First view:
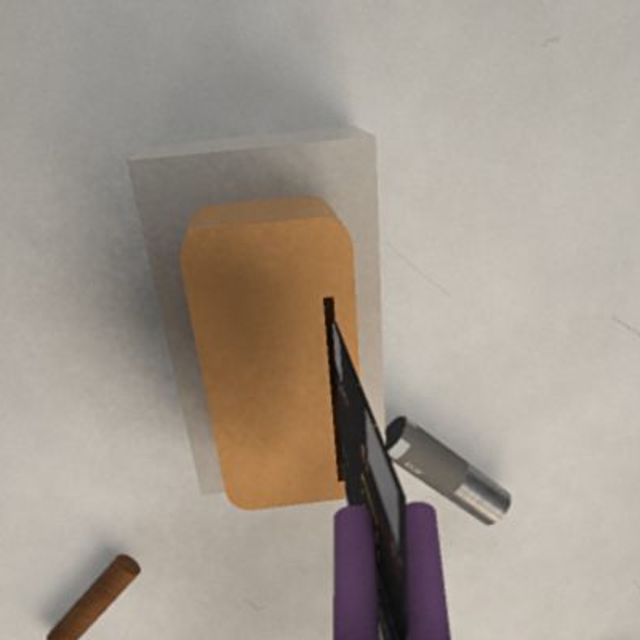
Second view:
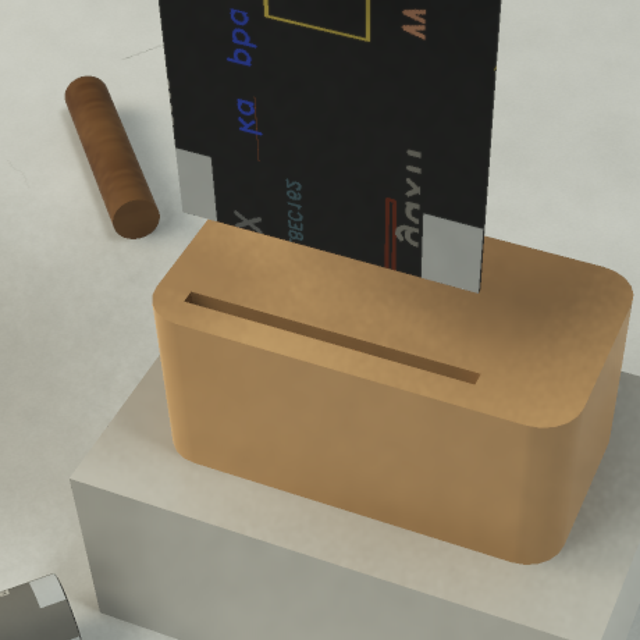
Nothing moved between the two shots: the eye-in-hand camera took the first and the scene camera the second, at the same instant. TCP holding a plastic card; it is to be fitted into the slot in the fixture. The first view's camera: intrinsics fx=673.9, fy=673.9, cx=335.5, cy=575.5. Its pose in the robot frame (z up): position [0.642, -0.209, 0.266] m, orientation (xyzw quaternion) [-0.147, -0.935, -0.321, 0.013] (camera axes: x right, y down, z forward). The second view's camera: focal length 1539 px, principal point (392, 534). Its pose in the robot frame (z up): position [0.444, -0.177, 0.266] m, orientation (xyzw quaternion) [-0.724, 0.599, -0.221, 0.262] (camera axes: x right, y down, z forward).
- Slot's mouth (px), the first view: (335, 397)
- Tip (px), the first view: (341, 424)
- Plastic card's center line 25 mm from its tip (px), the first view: (354, 467)
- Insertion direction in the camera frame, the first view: [-0.12, -0.60, 0.79]
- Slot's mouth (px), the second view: (329, 336)
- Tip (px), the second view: (328, 251)
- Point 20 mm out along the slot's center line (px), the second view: (326, 248)
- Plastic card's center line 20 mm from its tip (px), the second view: (325, 151)
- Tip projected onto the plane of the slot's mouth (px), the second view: (330, 334)
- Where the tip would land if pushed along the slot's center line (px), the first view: (333, 397)
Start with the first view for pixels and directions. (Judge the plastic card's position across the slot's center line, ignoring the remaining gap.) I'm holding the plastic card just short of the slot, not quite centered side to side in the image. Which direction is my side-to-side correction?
Rightward.
